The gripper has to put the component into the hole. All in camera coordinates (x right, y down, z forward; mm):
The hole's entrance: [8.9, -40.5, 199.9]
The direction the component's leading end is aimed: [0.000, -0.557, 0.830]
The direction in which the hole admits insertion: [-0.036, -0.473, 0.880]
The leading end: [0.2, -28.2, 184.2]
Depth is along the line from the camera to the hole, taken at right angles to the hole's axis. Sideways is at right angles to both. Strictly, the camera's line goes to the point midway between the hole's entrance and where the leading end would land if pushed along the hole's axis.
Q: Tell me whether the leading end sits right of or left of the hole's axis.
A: Left

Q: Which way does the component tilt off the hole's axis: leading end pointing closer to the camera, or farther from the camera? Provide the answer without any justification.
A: Closer

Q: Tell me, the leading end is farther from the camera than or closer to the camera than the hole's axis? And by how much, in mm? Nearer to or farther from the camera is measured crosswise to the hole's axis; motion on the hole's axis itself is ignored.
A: Farther, 1.6 mm

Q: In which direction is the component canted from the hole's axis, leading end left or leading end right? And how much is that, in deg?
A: Right, 3°
